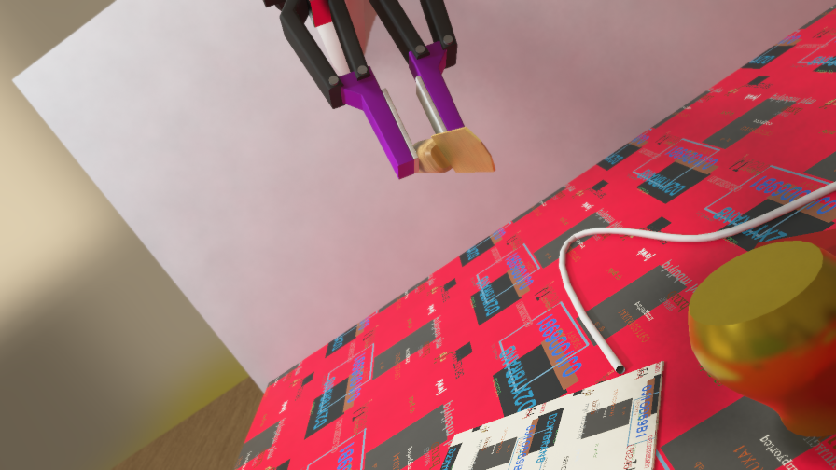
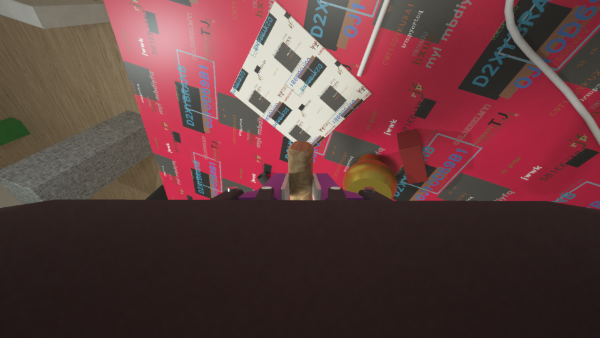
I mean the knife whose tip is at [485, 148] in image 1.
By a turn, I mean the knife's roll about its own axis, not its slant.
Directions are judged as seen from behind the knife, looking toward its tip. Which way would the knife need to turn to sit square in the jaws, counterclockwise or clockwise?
counterclockwise
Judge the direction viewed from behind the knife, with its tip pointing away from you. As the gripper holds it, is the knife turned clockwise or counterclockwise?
clockwise
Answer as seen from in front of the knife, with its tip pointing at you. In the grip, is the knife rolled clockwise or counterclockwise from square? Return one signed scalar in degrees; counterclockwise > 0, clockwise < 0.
15
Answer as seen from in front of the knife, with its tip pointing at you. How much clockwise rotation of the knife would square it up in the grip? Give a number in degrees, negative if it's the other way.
15
